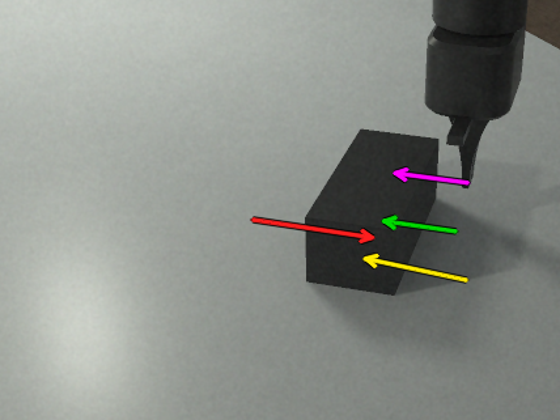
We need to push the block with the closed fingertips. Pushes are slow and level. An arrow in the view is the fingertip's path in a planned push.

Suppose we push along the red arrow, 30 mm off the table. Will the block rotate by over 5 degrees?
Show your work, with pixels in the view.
The push goes from (253, 219) to (372, 237).
In the view, it goes mostly right.
The center of mass is at (376, 206). Projected to the push's height, it's at (376, 196).
The push's line passes below the center of mass.
Pushing right, below the center of mass, turns it counterclockwise.
Answer: Yes.
